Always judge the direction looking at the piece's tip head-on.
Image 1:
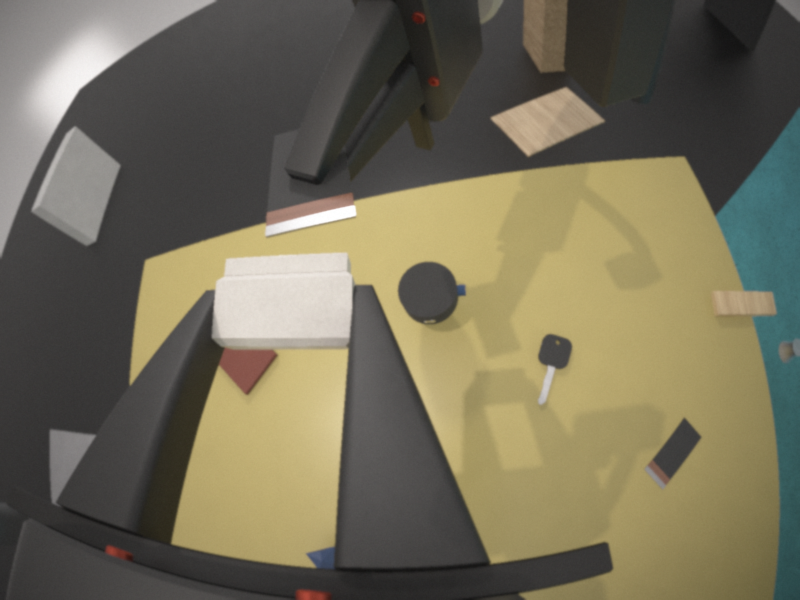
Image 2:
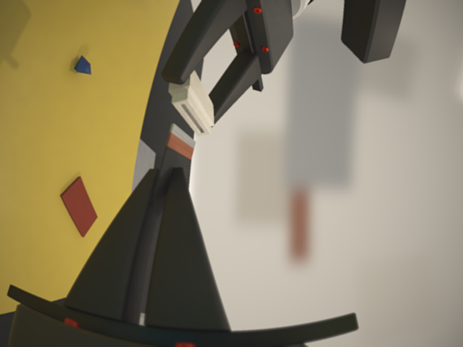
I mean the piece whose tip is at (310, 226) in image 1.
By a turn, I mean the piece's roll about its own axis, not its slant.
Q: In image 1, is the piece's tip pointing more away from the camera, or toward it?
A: Toward

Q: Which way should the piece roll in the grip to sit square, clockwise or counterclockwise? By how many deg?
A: Counterclockwise, 11°

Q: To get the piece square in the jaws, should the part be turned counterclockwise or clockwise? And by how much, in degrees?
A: Counterclockwise, 11°
